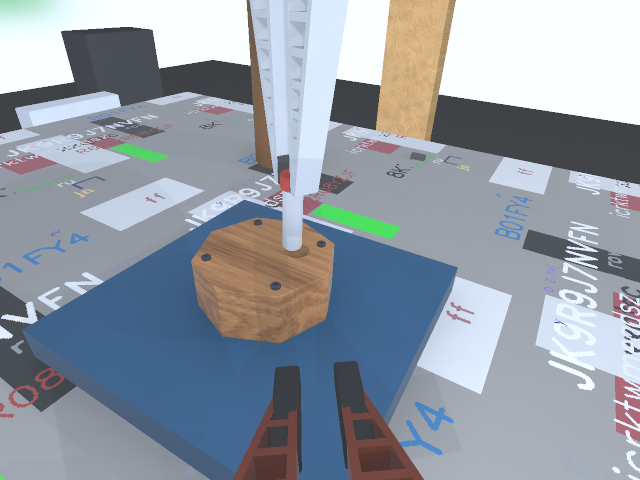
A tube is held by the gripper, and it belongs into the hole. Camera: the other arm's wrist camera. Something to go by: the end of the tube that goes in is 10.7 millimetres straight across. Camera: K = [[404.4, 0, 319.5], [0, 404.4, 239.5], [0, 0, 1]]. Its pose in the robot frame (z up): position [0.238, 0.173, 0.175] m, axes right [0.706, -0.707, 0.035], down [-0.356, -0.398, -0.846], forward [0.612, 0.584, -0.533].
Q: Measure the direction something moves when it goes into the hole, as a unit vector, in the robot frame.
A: [0.00, 0.00, -1.00]
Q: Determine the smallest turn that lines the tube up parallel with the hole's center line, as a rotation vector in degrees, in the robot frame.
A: [-2, 1, 0]
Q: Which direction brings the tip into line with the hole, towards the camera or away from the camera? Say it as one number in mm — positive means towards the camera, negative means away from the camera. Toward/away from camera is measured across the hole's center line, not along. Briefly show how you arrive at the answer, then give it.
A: Tip at (292, 245), hole at (297, 250)
Gap along the axis ≈ 2.8 mm
Pushed straight in, it lands at (292, 250)
Its miss has a component of 0.6 px away from the camera
Scale that way ≈ 1.01 px/mm
Offset = 0.6 / 1.01 = 0.6 mm
=> 0.6
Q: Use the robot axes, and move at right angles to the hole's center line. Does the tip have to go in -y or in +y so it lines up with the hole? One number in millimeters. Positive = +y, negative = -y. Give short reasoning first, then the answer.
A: Move right ≈ 2.8 mm, along [0.74, -0.67, 0.00]
Move away from the camera ≈ -0.6 mm, along [0.67, 0.74, 0.00]
y: 2.8 × -0.67 + -0.6 × 0.74 = -2.3 mm
=> -2.3
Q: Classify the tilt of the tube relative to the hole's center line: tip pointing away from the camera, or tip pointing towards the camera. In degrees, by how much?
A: away, 2°
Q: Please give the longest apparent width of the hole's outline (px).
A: 25 px
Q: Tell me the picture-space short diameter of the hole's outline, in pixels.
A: 14 px
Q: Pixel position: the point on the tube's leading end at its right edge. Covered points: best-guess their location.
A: (300, 246)
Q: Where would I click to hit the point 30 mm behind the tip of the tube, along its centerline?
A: (292, 197)
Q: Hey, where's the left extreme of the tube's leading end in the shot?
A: (283, 245)
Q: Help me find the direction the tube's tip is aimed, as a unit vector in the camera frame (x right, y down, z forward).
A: [-0.05, 0.83, 0.56]
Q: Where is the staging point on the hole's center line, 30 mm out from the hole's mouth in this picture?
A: (297, 202)
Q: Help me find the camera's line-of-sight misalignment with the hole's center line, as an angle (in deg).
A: 56°
